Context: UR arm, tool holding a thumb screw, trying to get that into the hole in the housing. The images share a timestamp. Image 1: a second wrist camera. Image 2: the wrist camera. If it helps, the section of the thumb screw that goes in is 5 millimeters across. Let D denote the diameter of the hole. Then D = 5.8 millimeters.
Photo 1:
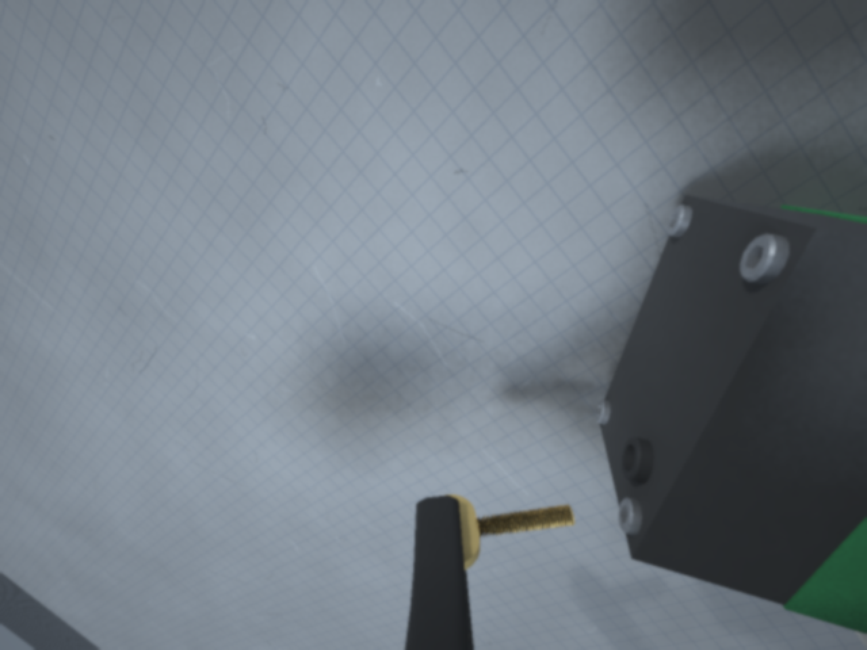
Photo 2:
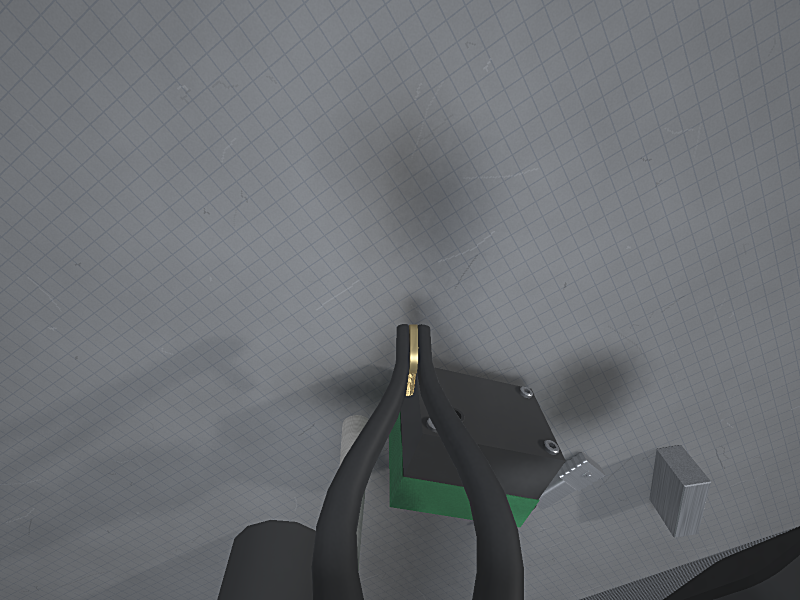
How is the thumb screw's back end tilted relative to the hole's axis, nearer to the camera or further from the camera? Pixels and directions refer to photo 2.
nearer

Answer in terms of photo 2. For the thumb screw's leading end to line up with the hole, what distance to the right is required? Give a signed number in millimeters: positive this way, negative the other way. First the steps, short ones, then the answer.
Tip at x=408, y=391, hole at x=455, y=414
Gap along the axis ≈ 5.5 mm
Pushed straight in, it lands at x=404, y=400
Its miss has a component of 52.1 px to the left
Scale that way ≈ 2.31 px/mm
Offset = 52.1 / 2.31 = 22.6 mm
Final answer: +22.6

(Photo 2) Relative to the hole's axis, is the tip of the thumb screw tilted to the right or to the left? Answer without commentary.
right
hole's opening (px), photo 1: x=629, y=457
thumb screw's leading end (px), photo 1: x=571, y=514
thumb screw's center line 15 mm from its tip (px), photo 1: x=511, y=522
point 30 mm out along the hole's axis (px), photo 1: x=490, y=421
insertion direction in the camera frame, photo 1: [0.96, 0.21, -0.17]
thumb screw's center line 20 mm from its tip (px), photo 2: x=411, y=364
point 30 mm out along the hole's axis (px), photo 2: x=480, y=361
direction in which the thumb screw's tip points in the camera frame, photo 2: [-0.04, 0.70, 0.71]
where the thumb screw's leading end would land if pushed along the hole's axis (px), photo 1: x=594, y=521

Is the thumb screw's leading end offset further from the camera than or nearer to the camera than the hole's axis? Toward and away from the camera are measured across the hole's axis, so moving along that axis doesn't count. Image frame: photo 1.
further

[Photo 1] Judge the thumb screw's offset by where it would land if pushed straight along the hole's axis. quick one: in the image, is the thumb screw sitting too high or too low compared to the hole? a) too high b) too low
b

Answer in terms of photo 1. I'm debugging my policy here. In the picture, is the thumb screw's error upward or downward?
Downward
